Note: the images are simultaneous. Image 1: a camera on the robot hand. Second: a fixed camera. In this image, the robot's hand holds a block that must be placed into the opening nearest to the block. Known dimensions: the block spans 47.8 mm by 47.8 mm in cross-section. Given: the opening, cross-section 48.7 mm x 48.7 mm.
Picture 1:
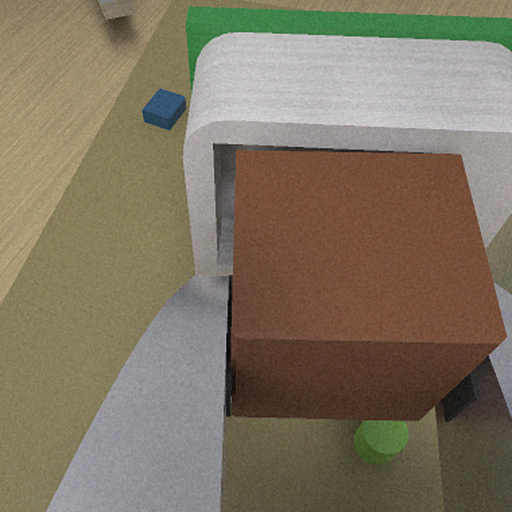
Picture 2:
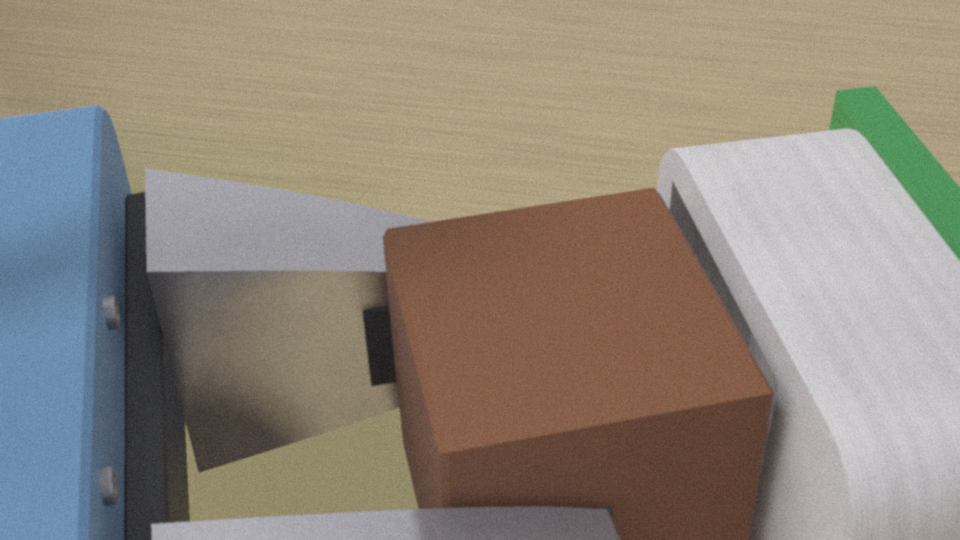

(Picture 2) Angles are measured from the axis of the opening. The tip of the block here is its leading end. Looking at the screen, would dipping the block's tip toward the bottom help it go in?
Yes

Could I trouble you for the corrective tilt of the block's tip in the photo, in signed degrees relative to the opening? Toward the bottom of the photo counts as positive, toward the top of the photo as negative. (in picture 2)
+2°

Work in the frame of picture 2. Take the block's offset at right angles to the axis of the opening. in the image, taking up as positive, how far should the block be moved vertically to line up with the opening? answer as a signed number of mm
+1.2 mm

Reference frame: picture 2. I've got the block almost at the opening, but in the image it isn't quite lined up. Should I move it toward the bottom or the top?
top

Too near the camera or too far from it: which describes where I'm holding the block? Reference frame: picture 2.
Too near the camera.

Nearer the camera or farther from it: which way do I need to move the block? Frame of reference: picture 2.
Farther from it.

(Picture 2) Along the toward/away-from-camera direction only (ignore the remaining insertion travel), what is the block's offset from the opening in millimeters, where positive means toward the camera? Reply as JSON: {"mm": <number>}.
{"mm": 5.9}
